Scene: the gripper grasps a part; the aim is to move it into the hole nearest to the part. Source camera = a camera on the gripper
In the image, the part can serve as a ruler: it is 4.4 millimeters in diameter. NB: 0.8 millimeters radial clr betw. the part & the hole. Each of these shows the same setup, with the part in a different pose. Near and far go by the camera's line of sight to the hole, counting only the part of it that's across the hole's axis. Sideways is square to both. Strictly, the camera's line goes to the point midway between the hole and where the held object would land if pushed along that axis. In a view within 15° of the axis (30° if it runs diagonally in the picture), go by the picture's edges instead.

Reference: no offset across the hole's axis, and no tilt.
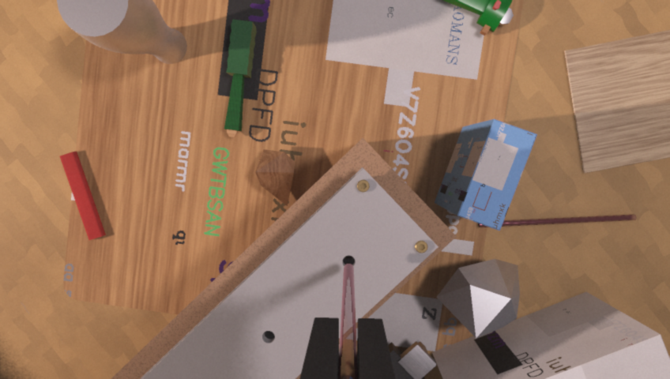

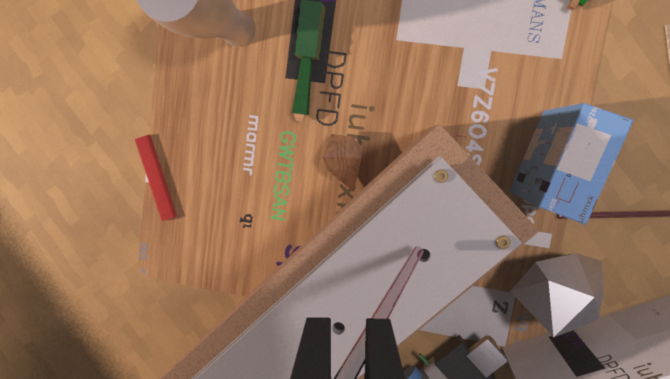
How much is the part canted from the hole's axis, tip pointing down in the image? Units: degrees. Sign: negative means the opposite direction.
-3

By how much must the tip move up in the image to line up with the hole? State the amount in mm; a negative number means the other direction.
-3.8

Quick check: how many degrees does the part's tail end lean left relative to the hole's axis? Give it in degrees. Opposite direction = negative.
10
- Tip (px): [418, 251]
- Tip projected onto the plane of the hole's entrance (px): [417, 246]
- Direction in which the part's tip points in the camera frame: [0.32, -0.16, 0.93]

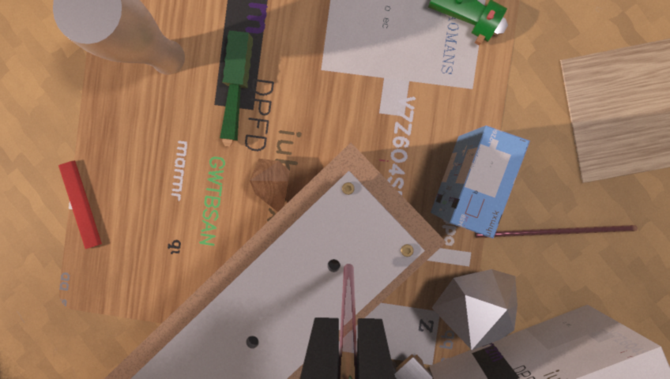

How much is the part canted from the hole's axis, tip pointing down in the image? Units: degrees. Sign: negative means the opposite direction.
-2

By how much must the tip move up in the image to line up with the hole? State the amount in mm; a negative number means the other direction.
-0.7

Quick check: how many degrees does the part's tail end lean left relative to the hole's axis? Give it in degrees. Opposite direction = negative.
-1
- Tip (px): [348, 268]
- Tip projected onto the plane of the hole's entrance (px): [349, 264]
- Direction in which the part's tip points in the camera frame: [0.03, -0.07, 1.00]

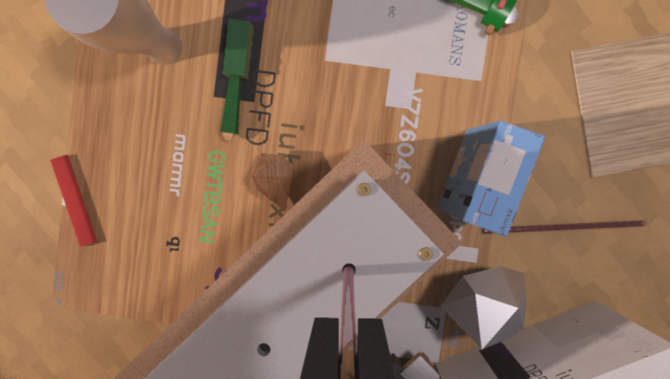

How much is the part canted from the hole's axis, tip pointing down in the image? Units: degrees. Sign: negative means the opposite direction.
0

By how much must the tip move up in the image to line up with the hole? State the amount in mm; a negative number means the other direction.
0.5

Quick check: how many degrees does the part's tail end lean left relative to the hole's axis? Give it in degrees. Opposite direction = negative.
0
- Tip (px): [348, 271]
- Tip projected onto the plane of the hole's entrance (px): [348, 271]
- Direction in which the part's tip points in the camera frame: [0.03, -0.06, 1.00]

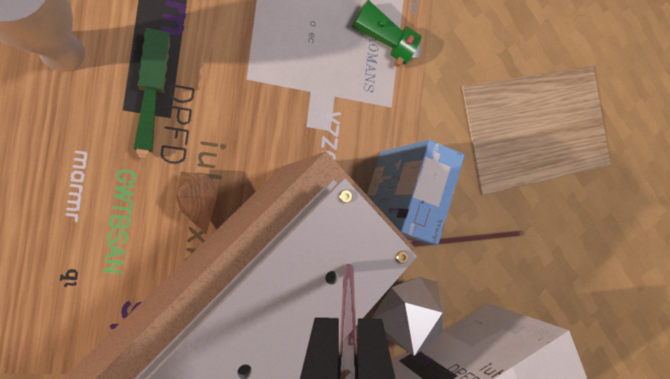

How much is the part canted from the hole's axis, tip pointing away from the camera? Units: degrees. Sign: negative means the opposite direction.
15

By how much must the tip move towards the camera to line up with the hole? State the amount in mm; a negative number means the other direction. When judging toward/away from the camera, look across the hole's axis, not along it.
4.6

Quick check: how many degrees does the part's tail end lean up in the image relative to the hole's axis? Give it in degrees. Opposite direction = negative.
-13
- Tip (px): [348, 268]
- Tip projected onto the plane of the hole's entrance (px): [347, 268]
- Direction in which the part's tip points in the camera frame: [0.03, -0.07, 1.00]

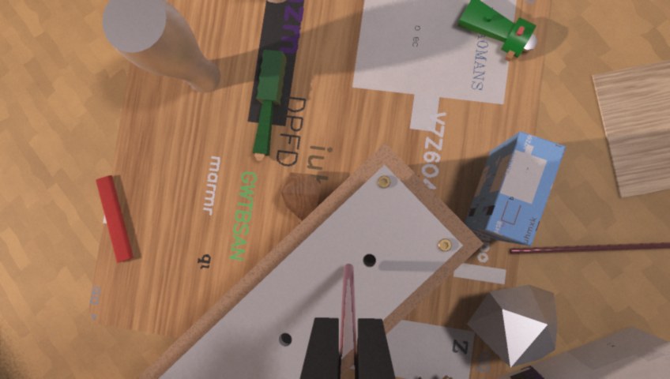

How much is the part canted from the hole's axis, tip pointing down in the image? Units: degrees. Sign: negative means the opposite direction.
-8

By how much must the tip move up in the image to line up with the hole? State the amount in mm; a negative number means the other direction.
3.0

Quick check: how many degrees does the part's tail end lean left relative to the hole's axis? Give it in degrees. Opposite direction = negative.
-4
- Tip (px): [348, 268]
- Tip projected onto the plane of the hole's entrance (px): [349, 267]
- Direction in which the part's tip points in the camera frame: [0.03, -0.07, 1.00]

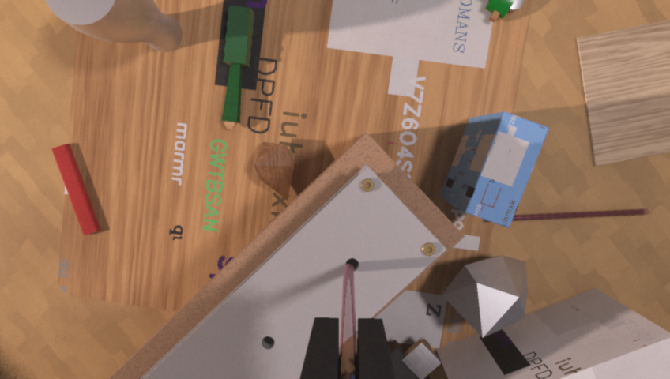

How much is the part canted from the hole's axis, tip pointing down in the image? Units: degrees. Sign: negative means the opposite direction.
2

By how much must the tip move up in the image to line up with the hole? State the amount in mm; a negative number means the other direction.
1.0

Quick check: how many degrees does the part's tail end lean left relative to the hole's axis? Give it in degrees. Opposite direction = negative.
0
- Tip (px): [348, 268]
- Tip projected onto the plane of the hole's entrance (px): [348, 267]
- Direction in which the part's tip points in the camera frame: [0.03, -0.07, 1.00]

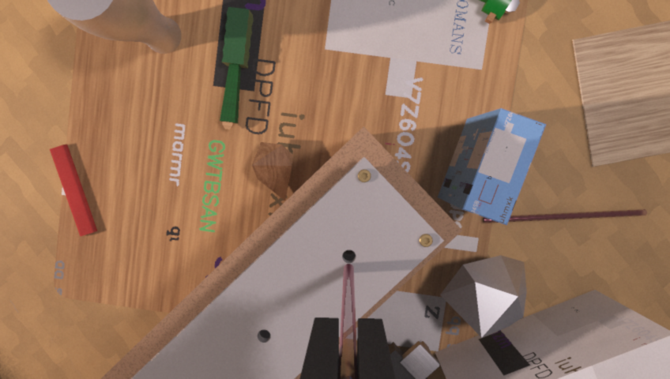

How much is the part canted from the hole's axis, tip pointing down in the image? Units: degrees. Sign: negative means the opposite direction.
0

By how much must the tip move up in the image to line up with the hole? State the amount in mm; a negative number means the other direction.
5.0

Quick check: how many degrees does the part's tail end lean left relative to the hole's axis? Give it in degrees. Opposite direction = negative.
0
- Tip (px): [348, 268]
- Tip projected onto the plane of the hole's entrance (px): [348, 268]
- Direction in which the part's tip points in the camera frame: [0.03, -0.07, 1.00]
